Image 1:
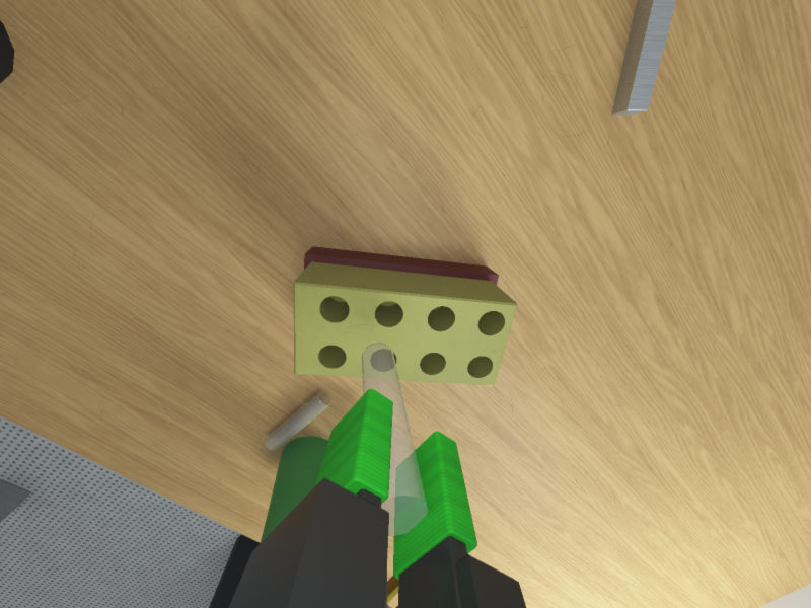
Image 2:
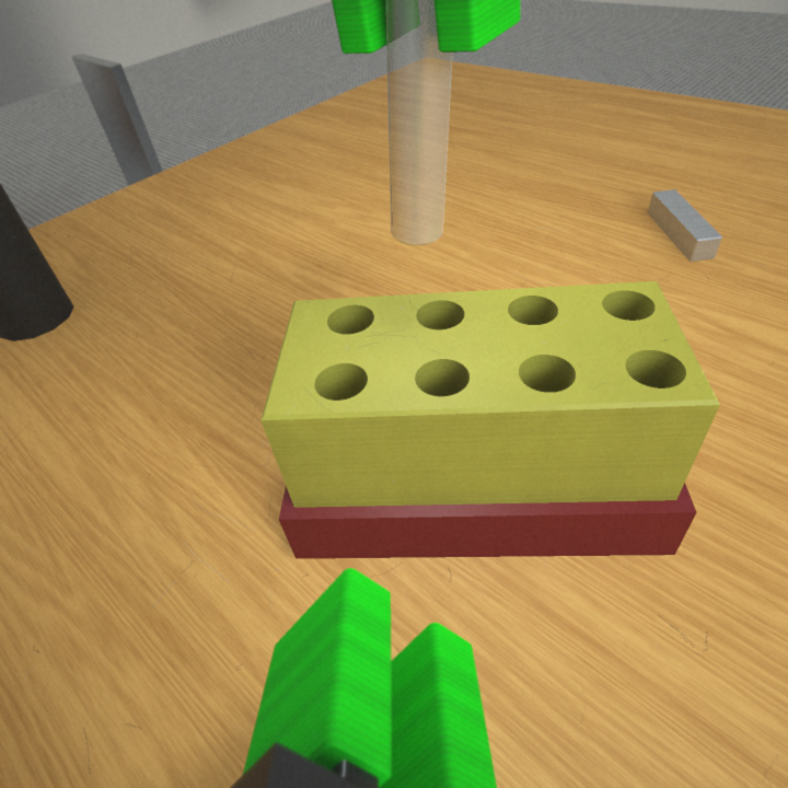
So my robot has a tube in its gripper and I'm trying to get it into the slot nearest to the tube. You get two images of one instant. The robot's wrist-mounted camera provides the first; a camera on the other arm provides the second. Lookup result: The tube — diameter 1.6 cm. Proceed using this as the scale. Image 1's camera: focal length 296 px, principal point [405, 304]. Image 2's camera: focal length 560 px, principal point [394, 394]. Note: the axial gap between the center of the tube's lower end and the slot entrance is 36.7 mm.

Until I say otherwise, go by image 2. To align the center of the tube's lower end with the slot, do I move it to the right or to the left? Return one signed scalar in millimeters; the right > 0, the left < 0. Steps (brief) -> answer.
Tip at [416, 233], slot at [440, 314]
Gap along the axis ≈ 36.7 mm
Pushed straight in, it lands at [423, 327]
Its miss has a component of 17.4 px to the left
Scale that way ≈ 2.82 px/mm
Offset = 17.4 / 2.82 = 6.2 mm
Answer: 6.2
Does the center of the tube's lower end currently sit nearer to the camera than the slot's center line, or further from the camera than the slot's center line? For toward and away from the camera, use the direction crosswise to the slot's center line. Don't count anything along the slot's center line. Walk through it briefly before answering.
Image 2: tip at [416, 233], slot at [440, 314]
Image 1: tip at [377, 355], slot at [389, 314]
Let g be the gap along the axis, d the offset away from image 2's camera, and s the offset to the right in image 2
s ≈ -6.2 mm
In image 2 it looks 25.0 mm out along the axis: 0.8 g + 0.6 d + 0.01 s = 25.0
In image 1 it looks 20.3 mm out along the axis: 0.4 g - 0.91 d + 0.13 s = 20.3
Solving: g = 36.6 mm, d = -7.1 mm
Answer: Nearer
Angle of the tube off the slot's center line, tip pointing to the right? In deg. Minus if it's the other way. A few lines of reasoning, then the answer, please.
Tip at [416, 233]
50 mm back along its center line: [419, 46]
If it were straight, that would be at [403, 46]
The difference has a component of 16.3 px to the right
At about 4.14 px/mm, that's 16.3 / 4.14 = 3.9 mm
Its tail end leans asin(3.9 / 50) = 4° that way, so its tip points to the left
Answer: -4
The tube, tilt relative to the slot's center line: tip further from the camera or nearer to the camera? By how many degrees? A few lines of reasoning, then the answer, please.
Tip at [416, 233]
50 mm back along its center line: [419, 46]
If it were straight, that would be at [403, 46]
The difference has a component of 0.7 px nearer to the camera
At about 1.11 px/mm, that's 0.7 / 1.11 = 0.6 mm
Its tail end leans asin(0.6 / 50) = 1° that way, so its tip points further from the camera
Answer: Further, 1°
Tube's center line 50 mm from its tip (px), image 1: [387, 434]
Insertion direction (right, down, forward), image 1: [-0.08, -0.37, 0.93]
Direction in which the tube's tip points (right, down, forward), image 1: [-0.15, -0.39, 0.91]
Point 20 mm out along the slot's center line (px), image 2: [438, 266]
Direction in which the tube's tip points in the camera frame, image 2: [0.02, 0.70, 0.72]
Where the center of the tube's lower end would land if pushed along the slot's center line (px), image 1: [378, 324]
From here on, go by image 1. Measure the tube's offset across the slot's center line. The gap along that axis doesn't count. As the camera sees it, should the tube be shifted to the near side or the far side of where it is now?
the near side
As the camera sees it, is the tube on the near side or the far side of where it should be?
the far side
